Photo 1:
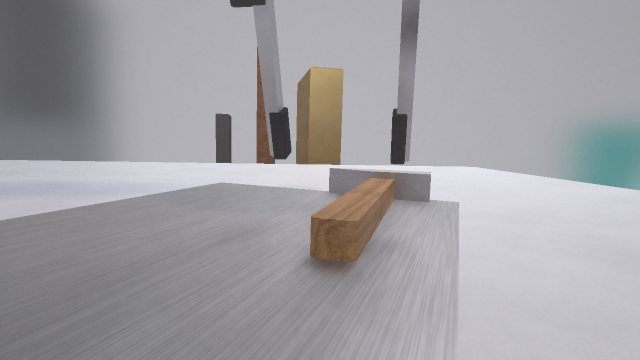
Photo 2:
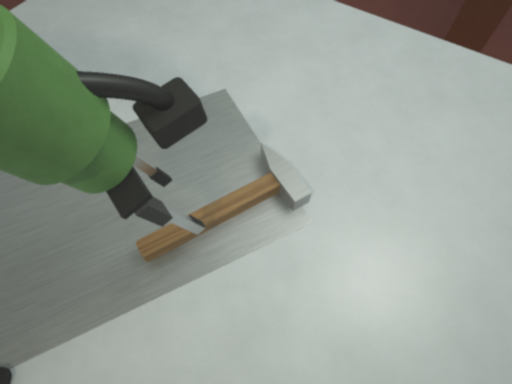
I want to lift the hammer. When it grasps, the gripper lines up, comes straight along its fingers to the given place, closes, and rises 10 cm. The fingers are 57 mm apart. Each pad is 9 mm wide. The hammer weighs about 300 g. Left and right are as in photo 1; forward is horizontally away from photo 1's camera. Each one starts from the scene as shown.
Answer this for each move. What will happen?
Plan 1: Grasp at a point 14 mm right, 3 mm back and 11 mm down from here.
The fingers miss it, and close on air.
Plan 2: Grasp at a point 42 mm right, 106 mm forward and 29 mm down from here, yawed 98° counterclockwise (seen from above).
A finger hits the hammer on the way in.
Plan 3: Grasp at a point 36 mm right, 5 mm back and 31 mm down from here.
A finger hits the hammer on the way in.
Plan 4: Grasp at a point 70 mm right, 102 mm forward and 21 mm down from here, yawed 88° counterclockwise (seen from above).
It's held firmly, and lifts cleanly.
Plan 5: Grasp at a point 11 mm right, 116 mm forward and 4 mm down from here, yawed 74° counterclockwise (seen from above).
The fingers miss it, and close on air.
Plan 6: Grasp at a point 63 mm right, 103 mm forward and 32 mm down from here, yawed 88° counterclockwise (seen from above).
It's held firmly, and lifts cleanly.
